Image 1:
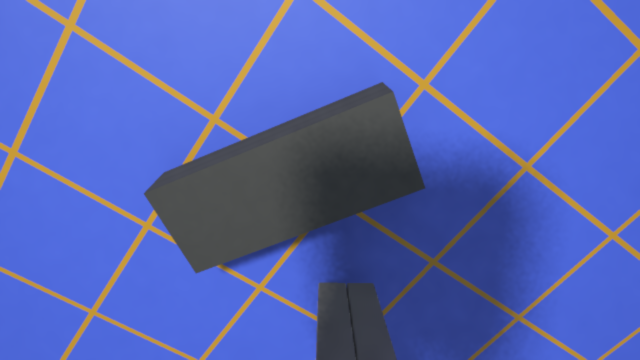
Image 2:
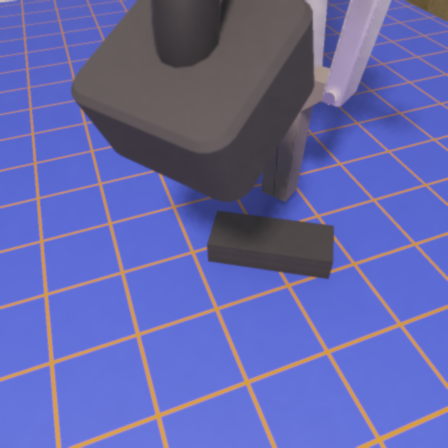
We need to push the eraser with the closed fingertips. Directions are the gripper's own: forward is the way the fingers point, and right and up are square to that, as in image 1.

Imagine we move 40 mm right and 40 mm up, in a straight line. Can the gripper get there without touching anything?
Yes.
